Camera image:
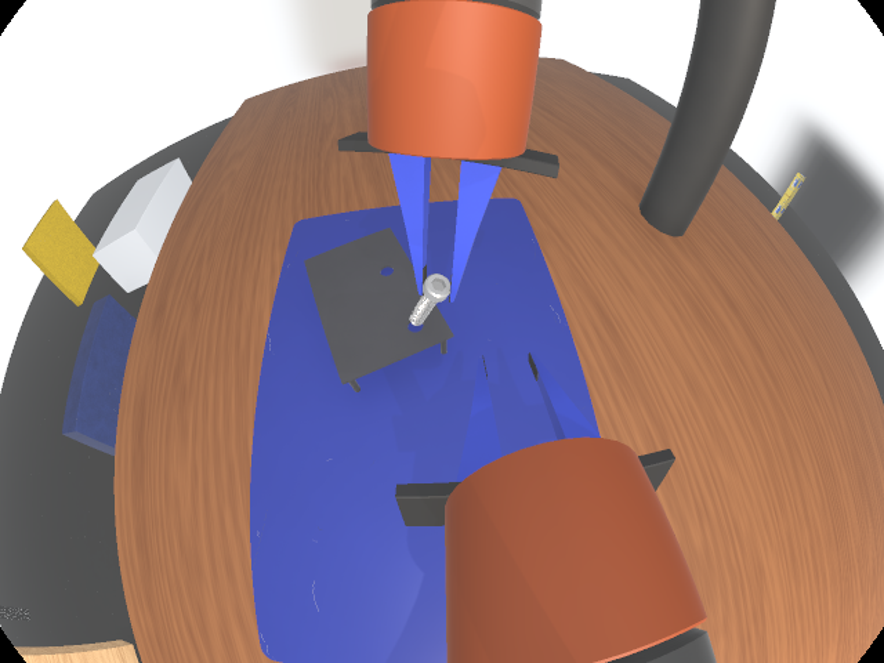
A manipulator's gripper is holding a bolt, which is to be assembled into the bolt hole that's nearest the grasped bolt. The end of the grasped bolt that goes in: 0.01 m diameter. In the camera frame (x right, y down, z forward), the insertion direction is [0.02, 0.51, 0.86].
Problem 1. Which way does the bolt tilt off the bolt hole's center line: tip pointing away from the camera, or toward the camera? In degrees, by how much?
away, 11°
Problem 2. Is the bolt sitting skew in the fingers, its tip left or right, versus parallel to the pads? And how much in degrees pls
left, 22°
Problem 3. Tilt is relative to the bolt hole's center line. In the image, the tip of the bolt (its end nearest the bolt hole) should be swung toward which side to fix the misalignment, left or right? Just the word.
right
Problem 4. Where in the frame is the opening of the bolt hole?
[415, 325]
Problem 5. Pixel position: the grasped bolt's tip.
[416, 319]
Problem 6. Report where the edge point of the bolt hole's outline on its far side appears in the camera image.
[414, 318]
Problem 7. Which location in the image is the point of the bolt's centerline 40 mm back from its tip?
[434, 291]
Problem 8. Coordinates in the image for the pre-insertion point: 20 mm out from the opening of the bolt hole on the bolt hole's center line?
[412, 309]
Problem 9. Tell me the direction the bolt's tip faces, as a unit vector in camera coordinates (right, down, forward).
[-0.33, 0.37, 0.87]
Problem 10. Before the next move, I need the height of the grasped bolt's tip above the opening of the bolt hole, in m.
0.0084 m
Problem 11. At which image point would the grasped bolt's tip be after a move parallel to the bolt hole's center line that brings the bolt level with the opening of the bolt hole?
[417, 325]
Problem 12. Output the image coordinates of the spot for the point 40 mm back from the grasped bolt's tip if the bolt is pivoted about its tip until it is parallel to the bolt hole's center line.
[410, 282]
